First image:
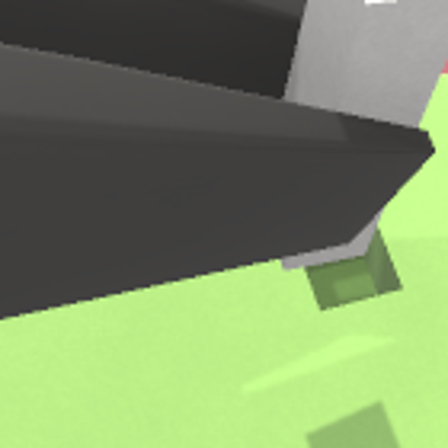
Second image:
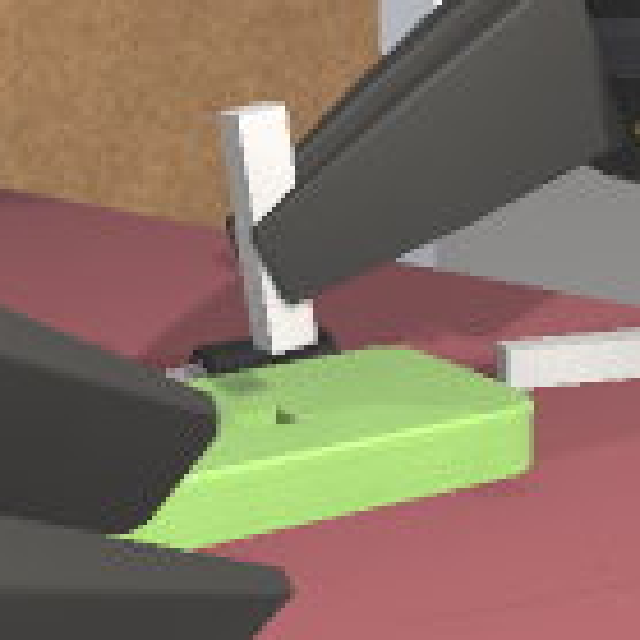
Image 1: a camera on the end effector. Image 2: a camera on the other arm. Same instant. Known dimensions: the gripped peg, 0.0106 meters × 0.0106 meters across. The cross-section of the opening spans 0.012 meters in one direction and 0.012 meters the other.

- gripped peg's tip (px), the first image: (311, 226)
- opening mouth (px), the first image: (347, 262)
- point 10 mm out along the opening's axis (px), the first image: (355, 226)
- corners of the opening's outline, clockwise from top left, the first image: (292, 236), (373, 215), (403, 288), (320, 311)
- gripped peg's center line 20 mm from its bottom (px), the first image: (342, 134)
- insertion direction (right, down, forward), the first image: [-0.14, 0.46, 0.88]
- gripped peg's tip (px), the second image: (284, 343)
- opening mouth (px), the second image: (263, 418)
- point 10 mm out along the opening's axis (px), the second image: (260, 374)
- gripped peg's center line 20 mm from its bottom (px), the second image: (271, 251)
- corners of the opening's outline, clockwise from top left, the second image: (227, 417), (275, 407), (299, 420), (250, 430)
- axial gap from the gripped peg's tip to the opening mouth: 15 mm
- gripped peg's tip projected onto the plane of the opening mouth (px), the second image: (288, 412)
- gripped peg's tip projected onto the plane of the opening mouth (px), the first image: (303, 282)
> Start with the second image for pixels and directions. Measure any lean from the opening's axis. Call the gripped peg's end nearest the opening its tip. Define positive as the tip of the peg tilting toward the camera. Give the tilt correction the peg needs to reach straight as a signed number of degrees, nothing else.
2
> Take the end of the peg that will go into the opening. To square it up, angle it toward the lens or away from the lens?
Toward the lens
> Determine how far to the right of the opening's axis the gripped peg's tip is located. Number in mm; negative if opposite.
6
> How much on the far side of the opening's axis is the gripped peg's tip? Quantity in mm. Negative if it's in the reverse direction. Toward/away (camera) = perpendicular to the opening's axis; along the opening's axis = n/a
4
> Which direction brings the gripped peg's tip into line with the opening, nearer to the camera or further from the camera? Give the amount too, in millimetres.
4 mm nearer
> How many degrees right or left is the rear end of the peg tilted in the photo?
5° left.
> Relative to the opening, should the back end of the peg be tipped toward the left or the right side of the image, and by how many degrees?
Toward the right side, 5 degrees
